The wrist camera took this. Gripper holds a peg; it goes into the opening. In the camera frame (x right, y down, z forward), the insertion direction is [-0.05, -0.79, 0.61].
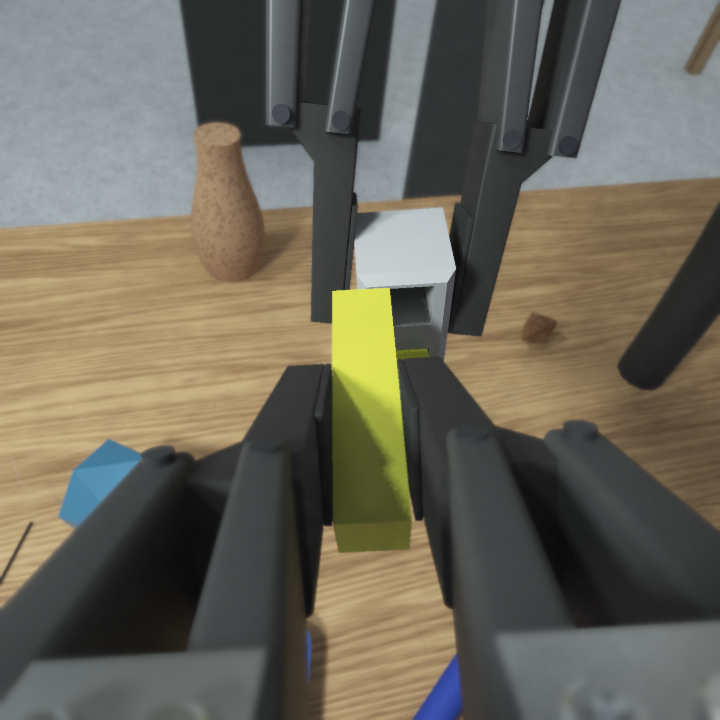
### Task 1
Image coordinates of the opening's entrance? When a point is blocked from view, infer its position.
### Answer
(404, 307)

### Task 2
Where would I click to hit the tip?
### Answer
(362, 309)

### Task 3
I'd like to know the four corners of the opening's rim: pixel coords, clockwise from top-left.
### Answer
(375, 289), (434, 285), (431, 324), (376, 328)

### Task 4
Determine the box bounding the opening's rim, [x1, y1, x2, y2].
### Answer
[375, 285, 434, 328]

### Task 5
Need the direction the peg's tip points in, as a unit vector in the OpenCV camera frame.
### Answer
[-0.03, -0.78, 0.63]

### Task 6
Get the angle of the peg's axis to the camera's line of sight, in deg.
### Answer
46

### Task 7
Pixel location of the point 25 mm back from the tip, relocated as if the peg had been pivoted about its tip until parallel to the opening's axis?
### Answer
(367, 383)

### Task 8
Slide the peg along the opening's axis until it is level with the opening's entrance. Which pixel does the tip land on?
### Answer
(362, 306)

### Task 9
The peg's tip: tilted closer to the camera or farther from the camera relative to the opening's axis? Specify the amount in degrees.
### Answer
2° farther

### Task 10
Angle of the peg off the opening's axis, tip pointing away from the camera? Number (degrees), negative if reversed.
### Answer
2

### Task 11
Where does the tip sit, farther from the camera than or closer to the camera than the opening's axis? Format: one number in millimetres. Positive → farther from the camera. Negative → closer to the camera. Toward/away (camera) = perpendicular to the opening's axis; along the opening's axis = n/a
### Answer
-2.3

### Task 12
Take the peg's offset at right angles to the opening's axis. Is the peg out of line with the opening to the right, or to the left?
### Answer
left

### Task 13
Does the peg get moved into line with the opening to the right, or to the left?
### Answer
right

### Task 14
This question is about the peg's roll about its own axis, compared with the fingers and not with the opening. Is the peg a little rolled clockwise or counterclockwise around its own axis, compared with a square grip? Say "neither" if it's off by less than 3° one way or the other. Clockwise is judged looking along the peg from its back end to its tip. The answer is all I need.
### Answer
neither

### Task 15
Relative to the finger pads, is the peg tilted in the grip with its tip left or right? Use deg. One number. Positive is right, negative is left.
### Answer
1

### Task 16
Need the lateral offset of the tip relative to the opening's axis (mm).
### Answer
12.0
